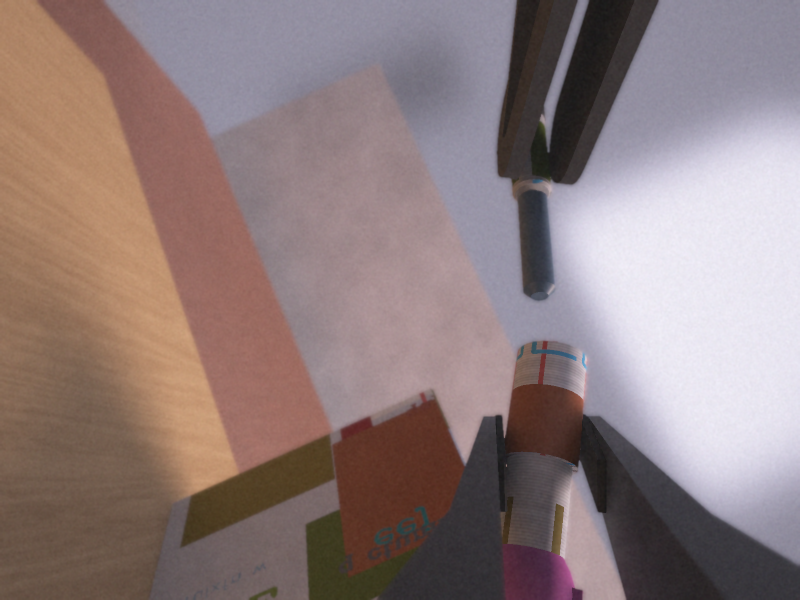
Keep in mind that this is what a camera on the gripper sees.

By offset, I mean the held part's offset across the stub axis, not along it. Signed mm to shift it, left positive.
1.4 mm
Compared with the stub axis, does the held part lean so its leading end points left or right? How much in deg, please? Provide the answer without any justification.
Right, 9.9°
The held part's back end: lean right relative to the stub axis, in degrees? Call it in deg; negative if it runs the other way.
-9.9
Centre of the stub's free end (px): [539, 296]
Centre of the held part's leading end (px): [552, 355]
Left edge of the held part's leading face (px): [517, 352]
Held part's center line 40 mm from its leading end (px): [526, 583]
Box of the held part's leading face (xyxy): [517, 339, 587, 370]
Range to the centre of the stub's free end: 13.3 cm
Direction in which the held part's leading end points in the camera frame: [0.21, -0.85, 0.48]
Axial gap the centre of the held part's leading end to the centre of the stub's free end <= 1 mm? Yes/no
No
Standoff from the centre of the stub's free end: 12.9 mm
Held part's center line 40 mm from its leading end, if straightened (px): [571, 588]
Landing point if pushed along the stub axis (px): [547, 296]
